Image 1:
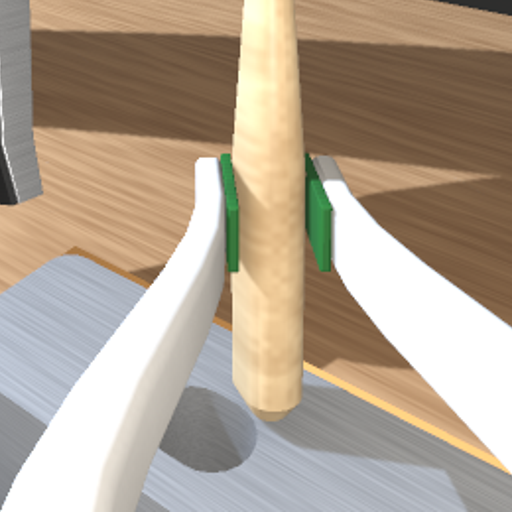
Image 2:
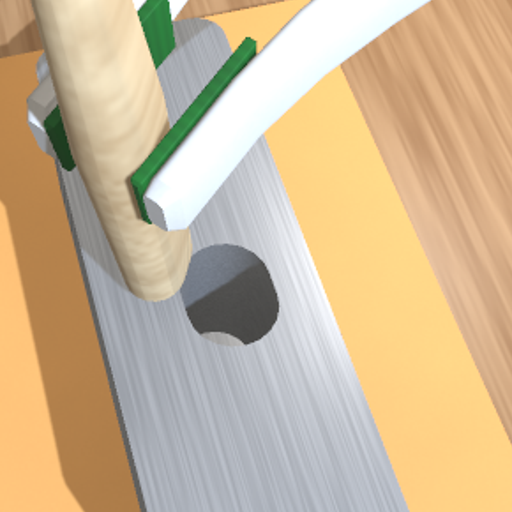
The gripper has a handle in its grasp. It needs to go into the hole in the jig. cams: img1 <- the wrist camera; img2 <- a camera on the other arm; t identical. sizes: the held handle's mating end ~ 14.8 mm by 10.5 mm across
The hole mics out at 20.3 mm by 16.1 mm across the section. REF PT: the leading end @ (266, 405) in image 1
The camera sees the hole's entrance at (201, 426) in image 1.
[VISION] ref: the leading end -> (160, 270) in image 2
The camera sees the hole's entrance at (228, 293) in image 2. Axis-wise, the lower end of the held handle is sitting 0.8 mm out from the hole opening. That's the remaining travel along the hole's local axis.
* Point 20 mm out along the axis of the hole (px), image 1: (200, 334)
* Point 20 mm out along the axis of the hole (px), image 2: (237, 228)
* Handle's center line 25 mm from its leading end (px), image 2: (140, 202)
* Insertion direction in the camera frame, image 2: [0.01, 0.40, 0.92]
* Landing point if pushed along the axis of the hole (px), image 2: (161, 272)
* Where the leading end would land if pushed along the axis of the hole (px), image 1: (266, 409)
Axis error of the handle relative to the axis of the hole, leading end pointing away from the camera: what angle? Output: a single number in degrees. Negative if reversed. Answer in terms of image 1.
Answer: -10
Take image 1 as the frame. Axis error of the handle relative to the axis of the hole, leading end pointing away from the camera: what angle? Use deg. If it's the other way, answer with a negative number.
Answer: -10
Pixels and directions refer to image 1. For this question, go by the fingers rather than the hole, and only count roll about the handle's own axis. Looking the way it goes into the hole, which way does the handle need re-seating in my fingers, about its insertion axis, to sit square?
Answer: Clockwise
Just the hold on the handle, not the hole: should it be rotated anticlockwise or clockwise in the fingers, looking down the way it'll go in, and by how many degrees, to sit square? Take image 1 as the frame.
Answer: Clockwise, 22°
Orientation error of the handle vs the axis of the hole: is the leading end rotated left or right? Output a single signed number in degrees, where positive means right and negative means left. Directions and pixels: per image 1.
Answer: 1
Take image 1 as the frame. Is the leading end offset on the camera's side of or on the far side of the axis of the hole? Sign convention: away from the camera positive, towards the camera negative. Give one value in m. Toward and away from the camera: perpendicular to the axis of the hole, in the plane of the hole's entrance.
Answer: 0.005
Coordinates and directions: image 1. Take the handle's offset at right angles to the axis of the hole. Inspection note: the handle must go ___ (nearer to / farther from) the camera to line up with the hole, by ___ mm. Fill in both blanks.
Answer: Nearer to, 5 mm
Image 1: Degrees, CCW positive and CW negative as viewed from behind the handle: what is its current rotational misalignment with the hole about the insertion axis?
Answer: -31°
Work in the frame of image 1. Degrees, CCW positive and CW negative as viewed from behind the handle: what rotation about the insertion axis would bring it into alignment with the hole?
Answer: 31°
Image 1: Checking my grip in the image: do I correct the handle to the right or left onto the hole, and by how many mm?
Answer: Left, 12 mm
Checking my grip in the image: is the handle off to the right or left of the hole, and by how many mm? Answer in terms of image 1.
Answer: Right, 12 mm
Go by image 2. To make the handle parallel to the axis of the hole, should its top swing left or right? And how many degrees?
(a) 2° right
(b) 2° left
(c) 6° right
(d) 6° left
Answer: c
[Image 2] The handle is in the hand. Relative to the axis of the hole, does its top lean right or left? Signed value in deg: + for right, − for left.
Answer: -6
